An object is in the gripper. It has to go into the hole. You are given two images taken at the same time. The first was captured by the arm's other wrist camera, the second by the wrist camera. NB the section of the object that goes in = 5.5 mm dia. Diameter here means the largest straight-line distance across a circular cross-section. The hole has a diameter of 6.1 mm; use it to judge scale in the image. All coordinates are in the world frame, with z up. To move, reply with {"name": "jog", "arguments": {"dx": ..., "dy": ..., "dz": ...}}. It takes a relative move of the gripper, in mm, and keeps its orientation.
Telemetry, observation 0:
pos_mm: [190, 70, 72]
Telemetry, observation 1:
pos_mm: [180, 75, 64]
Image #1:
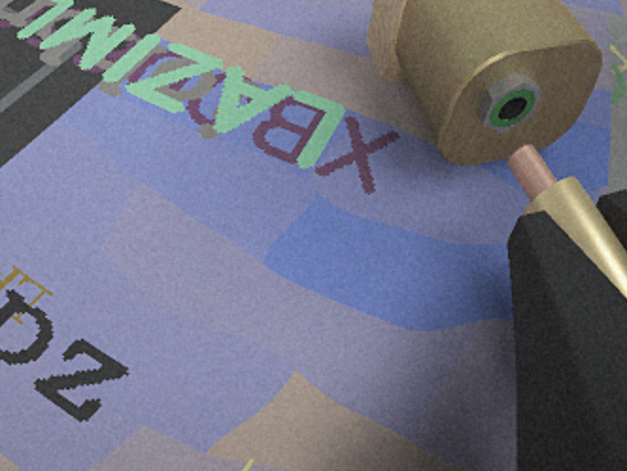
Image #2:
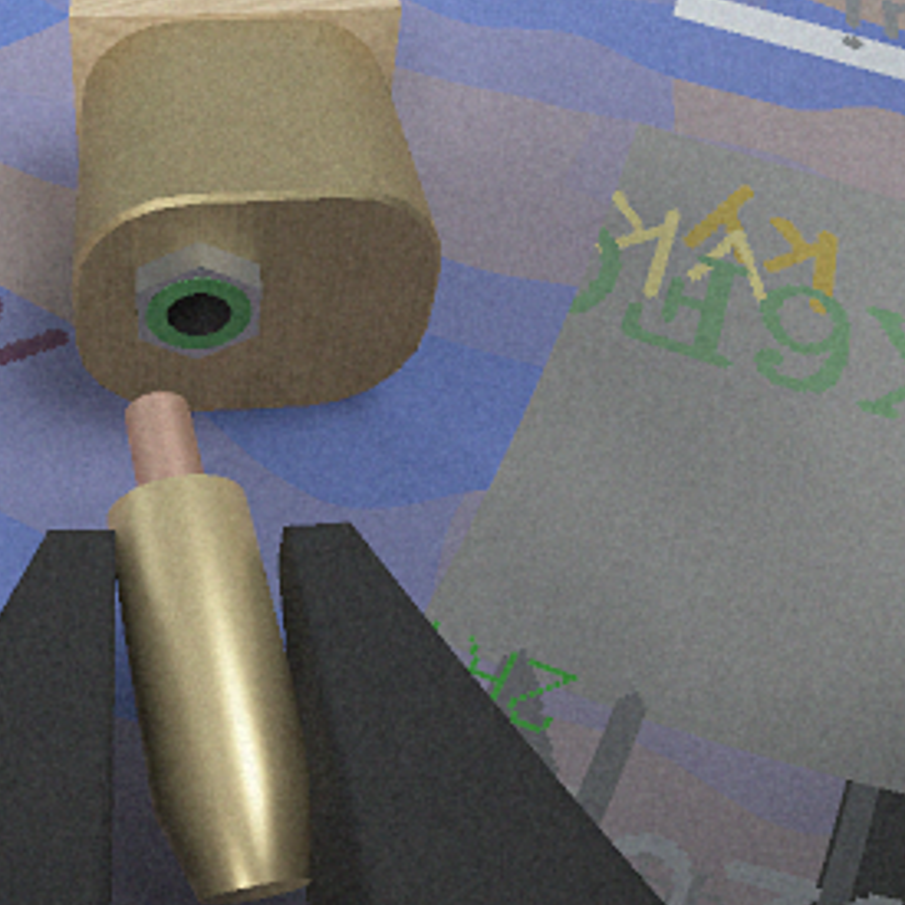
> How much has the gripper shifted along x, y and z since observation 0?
[-10, 5, -8]
